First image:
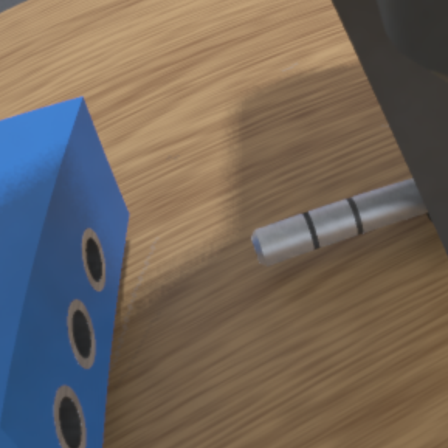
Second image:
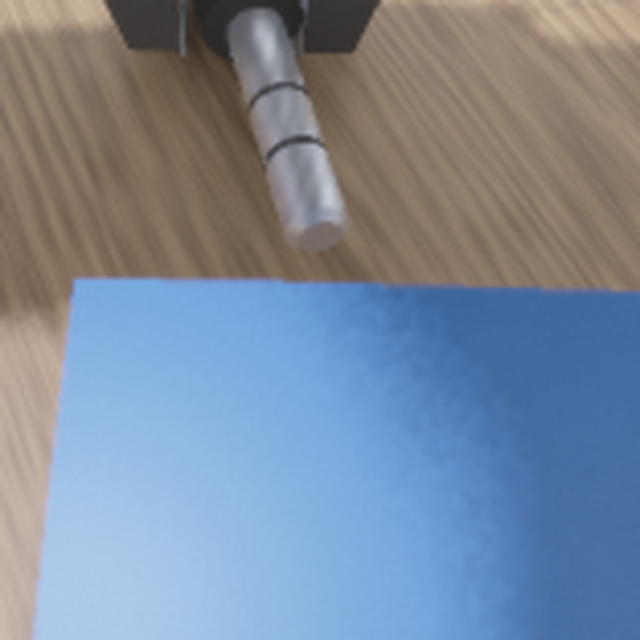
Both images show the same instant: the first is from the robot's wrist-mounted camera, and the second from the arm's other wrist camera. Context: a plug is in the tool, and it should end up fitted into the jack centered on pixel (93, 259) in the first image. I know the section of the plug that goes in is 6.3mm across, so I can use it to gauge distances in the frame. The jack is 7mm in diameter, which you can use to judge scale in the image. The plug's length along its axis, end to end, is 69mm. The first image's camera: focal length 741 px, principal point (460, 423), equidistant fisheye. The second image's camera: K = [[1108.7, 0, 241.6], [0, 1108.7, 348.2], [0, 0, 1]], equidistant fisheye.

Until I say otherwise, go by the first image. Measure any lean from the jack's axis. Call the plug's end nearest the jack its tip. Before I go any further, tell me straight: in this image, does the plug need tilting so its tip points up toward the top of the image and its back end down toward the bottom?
Yes
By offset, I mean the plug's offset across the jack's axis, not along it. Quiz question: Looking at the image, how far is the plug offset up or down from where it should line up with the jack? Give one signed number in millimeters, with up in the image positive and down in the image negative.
-4 mm
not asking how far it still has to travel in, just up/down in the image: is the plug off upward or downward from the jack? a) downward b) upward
a
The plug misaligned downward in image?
Yes
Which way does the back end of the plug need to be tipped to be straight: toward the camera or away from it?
The back end needs to be tipped toward the camera.
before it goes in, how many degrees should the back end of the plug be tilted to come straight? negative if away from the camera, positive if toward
+9°
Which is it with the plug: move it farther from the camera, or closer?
Move it closer to the camera, 10 mm.
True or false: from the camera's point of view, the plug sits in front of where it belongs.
False
